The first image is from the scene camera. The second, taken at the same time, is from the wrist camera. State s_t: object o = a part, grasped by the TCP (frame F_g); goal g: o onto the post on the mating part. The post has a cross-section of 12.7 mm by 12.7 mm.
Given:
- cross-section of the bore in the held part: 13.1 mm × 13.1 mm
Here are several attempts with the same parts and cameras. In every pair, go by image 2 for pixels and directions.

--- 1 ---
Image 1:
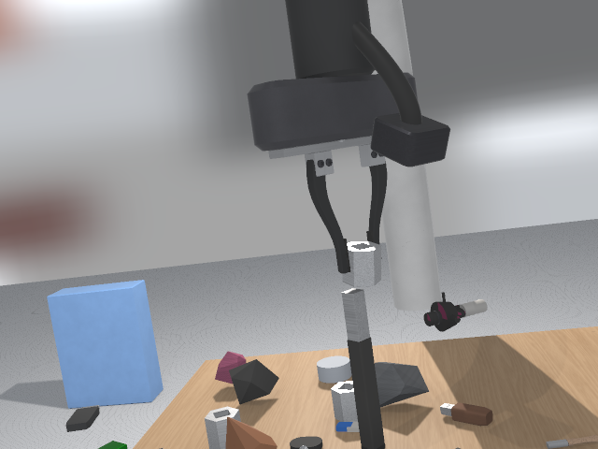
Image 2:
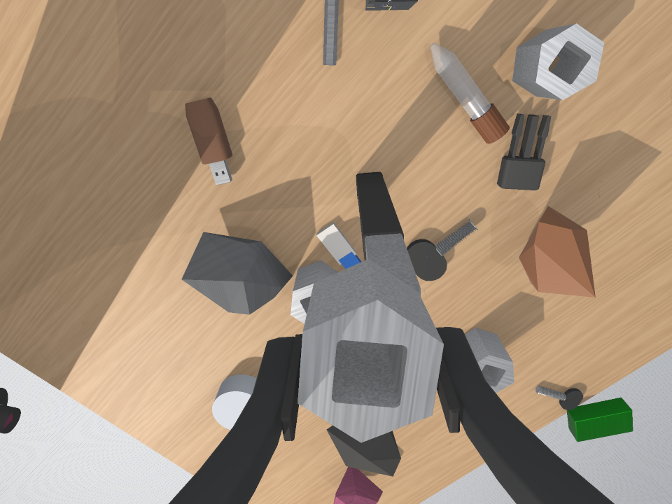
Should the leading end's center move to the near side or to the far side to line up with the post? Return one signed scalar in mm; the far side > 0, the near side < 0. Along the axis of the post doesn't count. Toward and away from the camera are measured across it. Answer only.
2.8
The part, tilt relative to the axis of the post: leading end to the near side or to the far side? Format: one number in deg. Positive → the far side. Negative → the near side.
9
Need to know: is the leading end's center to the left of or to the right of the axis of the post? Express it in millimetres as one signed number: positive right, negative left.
-8.8
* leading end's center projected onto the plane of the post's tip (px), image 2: (362, 303)

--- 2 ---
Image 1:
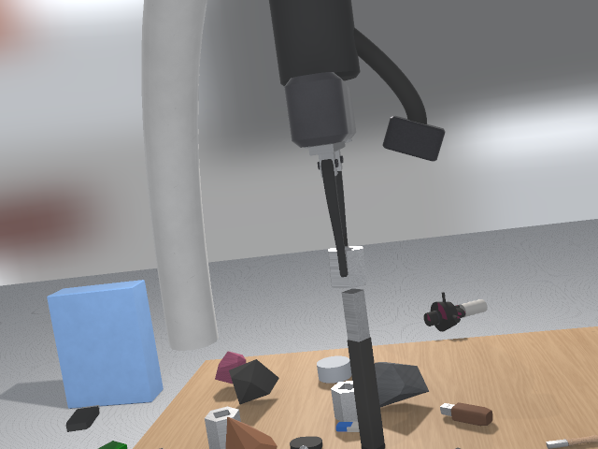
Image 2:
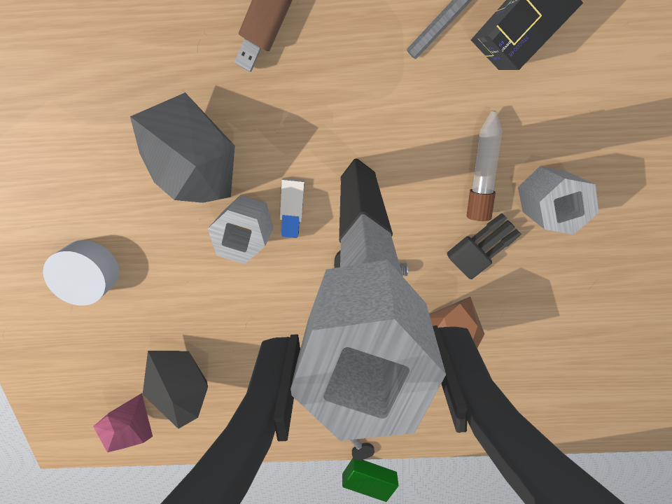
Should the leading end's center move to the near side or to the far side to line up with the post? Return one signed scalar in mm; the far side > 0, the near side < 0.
-2.7
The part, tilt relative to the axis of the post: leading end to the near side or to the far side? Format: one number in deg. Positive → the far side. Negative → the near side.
3
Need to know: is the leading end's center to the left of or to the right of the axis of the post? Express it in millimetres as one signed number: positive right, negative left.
-2.2
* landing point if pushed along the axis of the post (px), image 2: (365, 301)

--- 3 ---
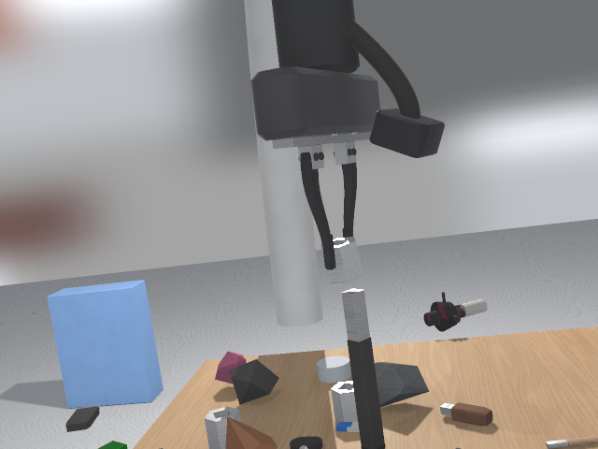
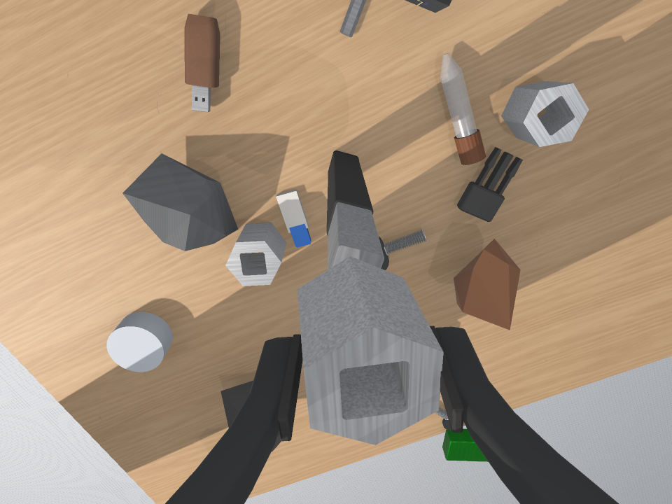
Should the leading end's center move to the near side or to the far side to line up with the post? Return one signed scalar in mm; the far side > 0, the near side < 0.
-4.8
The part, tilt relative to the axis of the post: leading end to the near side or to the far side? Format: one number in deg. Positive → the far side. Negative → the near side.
-3
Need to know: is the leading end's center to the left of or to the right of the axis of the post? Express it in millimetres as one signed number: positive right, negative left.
-1.9
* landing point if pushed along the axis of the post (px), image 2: (350, 287)

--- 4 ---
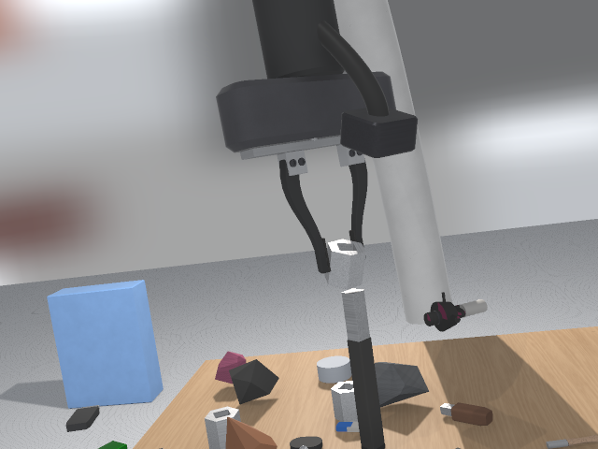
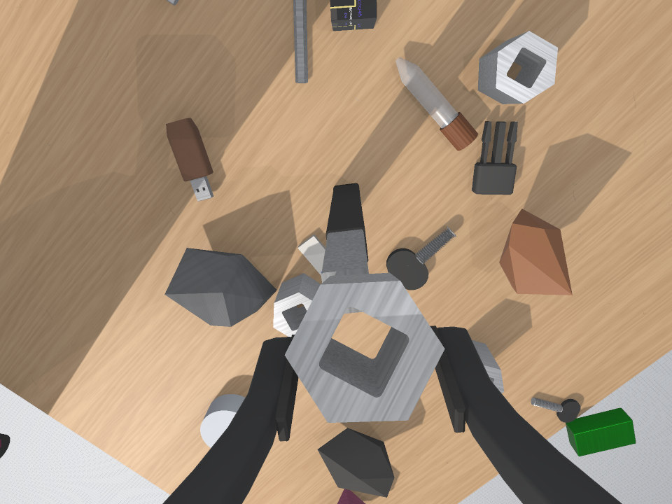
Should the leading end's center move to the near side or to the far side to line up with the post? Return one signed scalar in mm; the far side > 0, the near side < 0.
-5.2
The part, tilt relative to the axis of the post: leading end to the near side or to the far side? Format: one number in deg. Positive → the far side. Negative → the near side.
19
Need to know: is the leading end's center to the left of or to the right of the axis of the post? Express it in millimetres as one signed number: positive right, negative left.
3.7
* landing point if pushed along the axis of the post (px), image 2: (361, 309)
